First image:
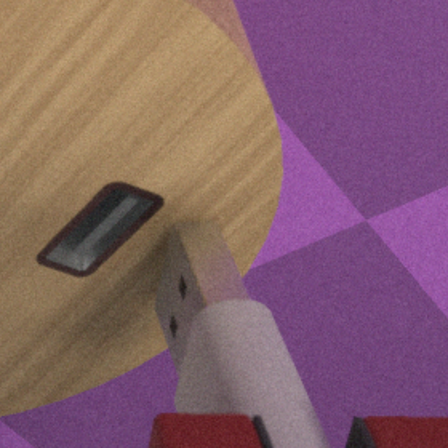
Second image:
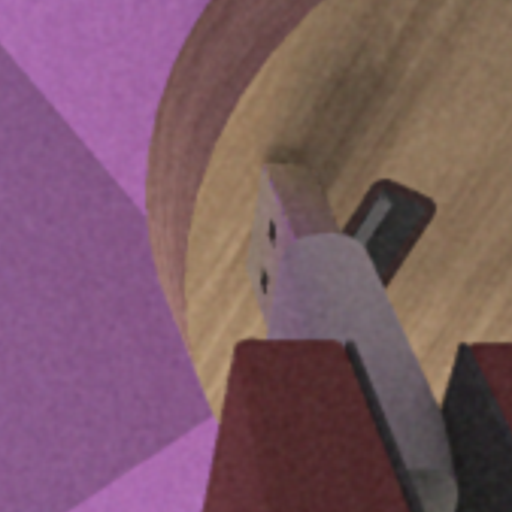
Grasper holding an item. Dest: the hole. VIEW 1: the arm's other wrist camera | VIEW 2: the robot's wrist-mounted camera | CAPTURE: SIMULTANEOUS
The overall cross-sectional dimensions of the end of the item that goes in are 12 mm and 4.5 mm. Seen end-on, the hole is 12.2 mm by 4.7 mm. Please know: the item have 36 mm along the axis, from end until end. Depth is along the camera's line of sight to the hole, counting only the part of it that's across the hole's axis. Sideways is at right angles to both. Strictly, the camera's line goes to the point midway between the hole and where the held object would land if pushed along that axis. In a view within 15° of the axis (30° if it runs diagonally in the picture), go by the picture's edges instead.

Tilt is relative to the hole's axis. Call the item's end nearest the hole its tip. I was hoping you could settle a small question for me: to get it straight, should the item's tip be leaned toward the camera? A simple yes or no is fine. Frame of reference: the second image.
No

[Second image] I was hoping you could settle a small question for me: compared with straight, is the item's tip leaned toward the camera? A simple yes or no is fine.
Yes

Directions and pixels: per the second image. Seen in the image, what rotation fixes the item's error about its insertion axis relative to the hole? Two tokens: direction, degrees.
clockwise 25

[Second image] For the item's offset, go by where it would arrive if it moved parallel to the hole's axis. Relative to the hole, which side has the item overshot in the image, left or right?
Left

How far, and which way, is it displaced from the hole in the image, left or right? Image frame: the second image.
5 mm left

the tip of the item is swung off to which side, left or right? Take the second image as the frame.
right

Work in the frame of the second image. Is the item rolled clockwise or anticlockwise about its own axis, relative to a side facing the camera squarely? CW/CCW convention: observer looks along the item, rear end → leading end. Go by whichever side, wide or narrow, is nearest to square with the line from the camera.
clockwise

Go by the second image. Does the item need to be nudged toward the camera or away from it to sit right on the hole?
Away from it

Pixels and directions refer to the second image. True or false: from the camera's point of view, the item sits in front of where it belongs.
True
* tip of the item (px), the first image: [184, 265]
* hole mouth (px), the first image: [98, 230]
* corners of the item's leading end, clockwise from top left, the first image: [172, 220], [217, 220], [196, 307], [153, 308]
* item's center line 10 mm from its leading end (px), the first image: [214, 340]
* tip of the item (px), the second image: [278, 217]
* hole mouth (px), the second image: [369, 251]
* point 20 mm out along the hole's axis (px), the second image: [457, 381]
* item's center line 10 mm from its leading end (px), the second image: [307, 290]
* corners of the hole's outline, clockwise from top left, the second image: [382, 187], [426, 208], [356, 313], [313, 293]
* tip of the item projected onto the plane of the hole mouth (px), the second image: [274, 211]
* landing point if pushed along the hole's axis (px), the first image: [182, 256]
